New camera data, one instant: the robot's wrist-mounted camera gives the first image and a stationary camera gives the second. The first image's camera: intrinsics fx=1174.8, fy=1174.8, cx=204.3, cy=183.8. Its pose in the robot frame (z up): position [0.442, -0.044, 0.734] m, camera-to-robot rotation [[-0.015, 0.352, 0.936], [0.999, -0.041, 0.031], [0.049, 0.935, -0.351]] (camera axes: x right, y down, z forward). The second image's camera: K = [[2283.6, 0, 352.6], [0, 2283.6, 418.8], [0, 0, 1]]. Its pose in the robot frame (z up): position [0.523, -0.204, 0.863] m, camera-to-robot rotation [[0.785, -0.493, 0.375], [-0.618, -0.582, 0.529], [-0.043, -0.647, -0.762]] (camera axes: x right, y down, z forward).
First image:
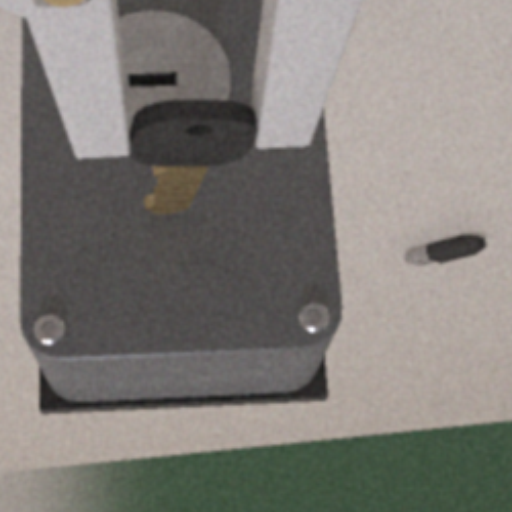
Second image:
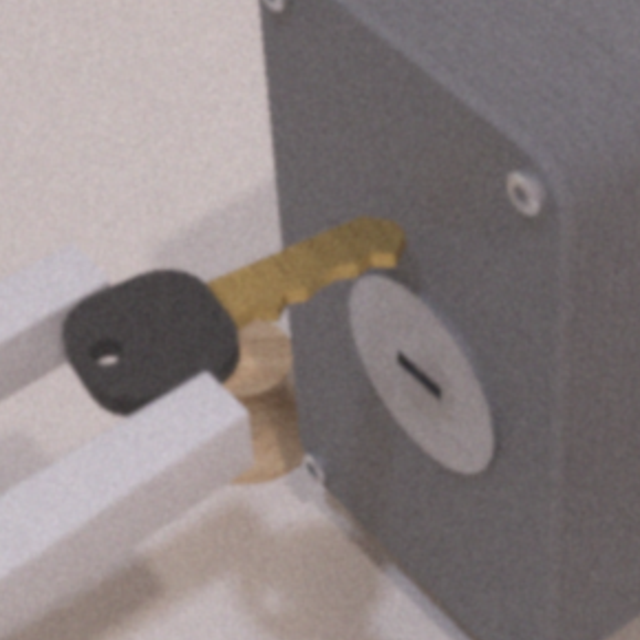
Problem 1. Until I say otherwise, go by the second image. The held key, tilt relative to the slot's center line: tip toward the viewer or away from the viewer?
toward
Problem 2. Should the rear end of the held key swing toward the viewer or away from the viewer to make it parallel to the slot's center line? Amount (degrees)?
toward, 5 degrees
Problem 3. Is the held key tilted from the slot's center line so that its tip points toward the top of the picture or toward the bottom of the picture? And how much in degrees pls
down, 7 degrees
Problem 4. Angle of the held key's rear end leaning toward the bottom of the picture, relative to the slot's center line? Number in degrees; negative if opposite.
-7
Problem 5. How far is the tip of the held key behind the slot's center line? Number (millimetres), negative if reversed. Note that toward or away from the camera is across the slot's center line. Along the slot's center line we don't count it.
-20.9
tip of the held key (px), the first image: (162, 208)
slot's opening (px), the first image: (152, 79)
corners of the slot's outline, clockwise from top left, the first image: (128, 73), (176, 72), (177, 85), (128, 87)
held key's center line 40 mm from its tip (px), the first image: (198, 120)
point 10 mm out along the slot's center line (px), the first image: (151, 56)
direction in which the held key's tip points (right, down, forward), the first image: [-0.17, 0.35, 0.92]
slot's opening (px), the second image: (419, 375)
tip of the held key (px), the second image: (401, 234)
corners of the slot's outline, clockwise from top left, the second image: (397, 348), (441, 388), (442, 403), (397, 362)
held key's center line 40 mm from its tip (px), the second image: (109, 359)
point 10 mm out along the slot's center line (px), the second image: (360, 412)
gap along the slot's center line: 1.4 mm
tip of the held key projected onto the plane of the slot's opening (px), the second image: (410, 228)
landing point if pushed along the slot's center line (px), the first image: (162, 210)
